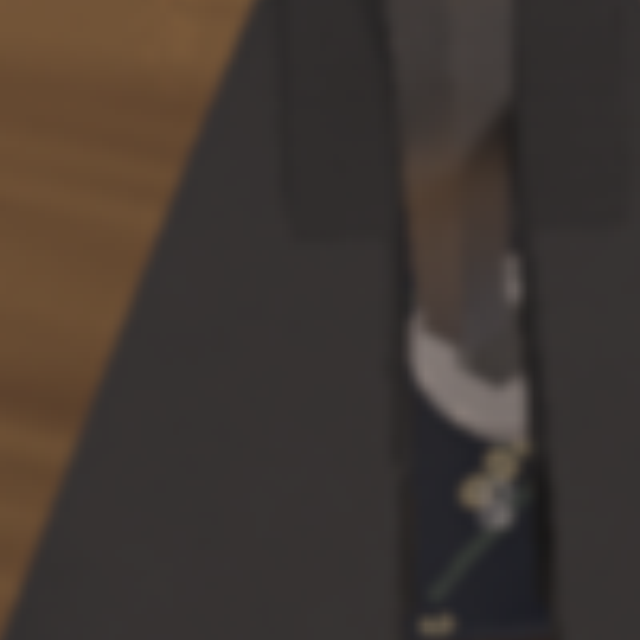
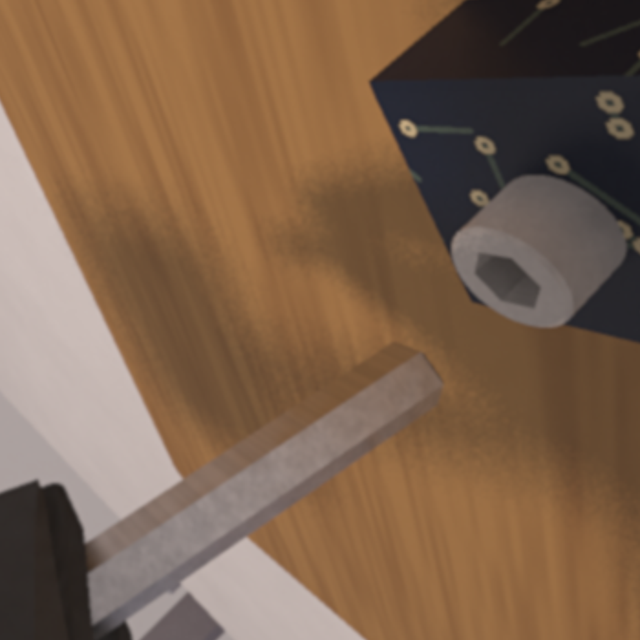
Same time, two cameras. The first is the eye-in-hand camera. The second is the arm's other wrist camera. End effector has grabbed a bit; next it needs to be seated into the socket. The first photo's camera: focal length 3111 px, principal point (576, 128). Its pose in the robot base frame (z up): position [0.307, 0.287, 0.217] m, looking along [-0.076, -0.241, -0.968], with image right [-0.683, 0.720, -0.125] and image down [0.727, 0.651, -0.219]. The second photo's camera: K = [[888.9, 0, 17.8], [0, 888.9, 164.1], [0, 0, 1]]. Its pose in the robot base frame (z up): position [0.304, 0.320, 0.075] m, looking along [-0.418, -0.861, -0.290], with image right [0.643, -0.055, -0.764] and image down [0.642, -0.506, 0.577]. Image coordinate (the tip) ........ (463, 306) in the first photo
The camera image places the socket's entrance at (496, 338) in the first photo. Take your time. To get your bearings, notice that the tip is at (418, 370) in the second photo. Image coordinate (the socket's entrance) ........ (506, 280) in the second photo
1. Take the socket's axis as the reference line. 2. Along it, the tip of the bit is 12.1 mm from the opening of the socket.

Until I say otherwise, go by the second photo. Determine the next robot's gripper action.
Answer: Swing the bit's back end 9° right and 3° away from the camera, pivoting on its tip. Then push it straight in.
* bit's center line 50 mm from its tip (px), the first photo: (450, 22)
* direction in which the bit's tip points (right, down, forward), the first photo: [-0.02, 0.30, 0.95]
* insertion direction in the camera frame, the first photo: [0.13, 0.22, 0.97]
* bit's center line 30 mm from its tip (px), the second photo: (120, 571)
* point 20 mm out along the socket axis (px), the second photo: (356, 432)
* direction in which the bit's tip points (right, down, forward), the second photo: [0.86, -0.44, 0.26]
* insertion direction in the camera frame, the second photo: [0.76, -0.58, 0.29]
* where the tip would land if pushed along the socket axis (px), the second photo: (506, 281)
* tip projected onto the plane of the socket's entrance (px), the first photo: (494, 338)

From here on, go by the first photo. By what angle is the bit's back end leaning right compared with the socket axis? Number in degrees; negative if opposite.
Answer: 8

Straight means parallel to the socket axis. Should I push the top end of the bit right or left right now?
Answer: Left
